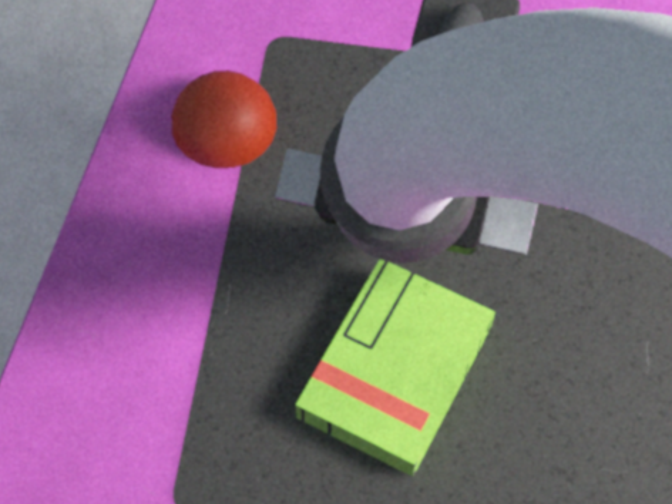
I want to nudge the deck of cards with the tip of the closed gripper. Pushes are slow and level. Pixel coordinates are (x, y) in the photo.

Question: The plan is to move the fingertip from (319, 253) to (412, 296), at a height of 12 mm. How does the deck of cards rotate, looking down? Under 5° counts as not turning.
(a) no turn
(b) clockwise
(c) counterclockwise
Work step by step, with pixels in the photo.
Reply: In the photo, it goes mostly right.
The center of mass is at (396, 364).
The push's line passes above the center of mass.
Pushing right, above the center of mass, turns it clockwise.
Answer: b
